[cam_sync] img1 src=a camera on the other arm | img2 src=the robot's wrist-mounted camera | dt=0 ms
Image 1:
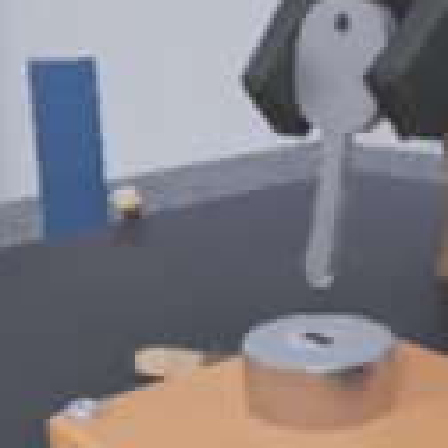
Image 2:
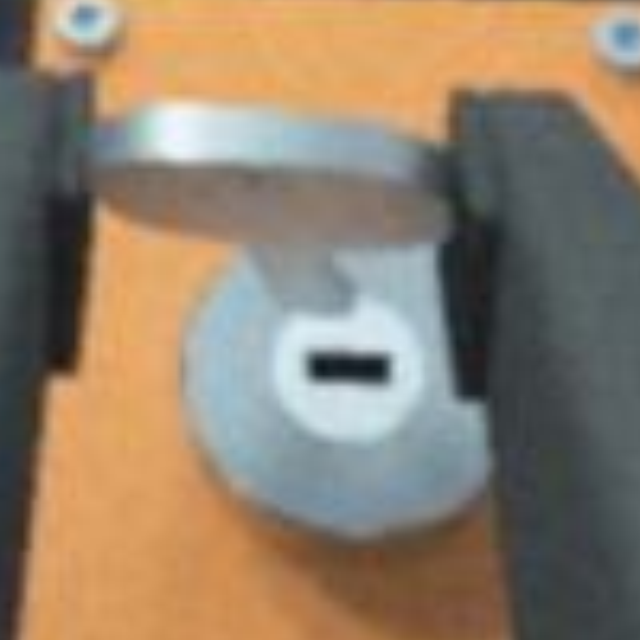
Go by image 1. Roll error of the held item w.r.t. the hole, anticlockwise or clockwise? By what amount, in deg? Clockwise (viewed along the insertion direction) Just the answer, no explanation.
clockwise, 2 deg

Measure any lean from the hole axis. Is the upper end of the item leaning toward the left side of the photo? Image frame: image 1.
No

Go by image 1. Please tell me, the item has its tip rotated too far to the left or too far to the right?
Too far to the left.

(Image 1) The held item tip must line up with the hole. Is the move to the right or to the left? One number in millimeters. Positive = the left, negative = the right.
0.1

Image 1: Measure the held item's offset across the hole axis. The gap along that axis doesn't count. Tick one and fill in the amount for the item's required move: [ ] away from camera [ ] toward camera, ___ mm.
Away from camera, 2.6 mm

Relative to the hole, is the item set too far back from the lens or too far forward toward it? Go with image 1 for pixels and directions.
Too far forward toward the lens, 2.6 mm.

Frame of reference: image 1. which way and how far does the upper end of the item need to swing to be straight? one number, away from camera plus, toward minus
-2°
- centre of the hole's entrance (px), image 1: [318, 338]
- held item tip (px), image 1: [317, 285]
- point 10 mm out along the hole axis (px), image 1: [317, 289]
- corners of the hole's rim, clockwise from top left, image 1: [299, 336], [311, 332], [338, 341], [325, 346]
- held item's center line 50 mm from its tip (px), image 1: [350, 14]
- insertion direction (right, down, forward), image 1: [0.06, 0.95, 0.29]
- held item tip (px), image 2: [323, 304]
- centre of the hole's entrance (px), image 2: [347, 367]
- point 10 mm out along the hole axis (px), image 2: [347, 330]
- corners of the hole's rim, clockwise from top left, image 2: [303, 347], [393, 353], [392, 388], [302, 381]
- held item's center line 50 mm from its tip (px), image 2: [253, 147]
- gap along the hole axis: 11.5 mm
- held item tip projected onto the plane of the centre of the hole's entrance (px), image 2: [325, 348]
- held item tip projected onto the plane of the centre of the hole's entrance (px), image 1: [319, 343]
